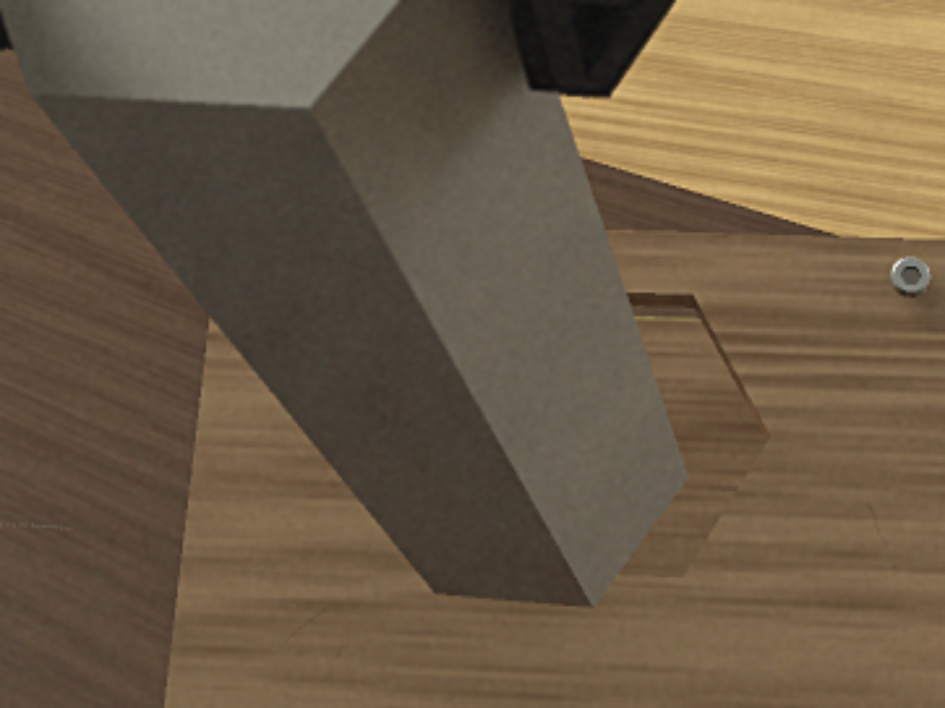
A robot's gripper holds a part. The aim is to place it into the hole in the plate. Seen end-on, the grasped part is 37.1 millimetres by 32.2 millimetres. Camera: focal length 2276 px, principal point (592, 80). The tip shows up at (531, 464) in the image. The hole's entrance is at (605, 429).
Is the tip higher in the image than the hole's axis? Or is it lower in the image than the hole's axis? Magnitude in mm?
Lower, 10 mm
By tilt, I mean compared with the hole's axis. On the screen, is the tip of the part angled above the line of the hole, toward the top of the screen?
No
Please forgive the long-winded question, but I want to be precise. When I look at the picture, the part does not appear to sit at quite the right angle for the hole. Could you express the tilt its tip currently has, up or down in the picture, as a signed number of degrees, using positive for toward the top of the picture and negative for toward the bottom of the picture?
-5°
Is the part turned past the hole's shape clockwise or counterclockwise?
clockwise
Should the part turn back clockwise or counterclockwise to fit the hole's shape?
counterclockwise
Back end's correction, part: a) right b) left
a
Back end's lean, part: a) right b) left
b
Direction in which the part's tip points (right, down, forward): [0.13, 0.44, 0.89]
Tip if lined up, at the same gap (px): (592, 383)
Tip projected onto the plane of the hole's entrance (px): (549, 505)
